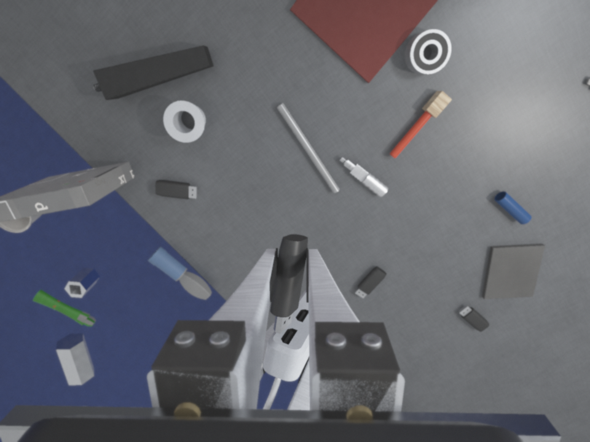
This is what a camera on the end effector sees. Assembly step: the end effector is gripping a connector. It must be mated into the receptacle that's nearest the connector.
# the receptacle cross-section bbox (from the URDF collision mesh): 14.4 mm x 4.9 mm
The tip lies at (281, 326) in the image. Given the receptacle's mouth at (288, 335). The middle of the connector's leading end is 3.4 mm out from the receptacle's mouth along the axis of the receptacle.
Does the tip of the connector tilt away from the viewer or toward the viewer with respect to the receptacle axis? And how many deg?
toward, 5.5°

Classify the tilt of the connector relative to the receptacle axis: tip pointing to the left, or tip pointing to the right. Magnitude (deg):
right, 3.4°

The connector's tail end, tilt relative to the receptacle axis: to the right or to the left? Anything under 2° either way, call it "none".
left

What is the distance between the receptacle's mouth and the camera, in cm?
18.2 cm

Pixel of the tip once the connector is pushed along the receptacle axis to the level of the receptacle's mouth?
(280, 332)
